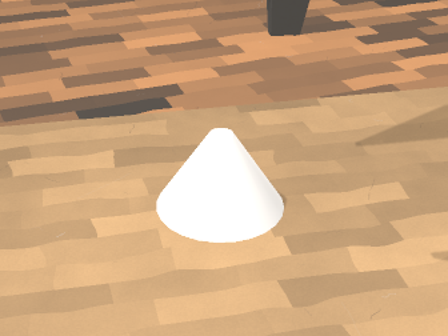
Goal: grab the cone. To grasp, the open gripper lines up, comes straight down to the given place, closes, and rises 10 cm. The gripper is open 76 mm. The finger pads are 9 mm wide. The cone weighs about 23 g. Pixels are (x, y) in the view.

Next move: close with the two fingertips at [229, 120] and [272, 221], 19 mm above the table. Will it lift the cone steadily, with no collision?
No.
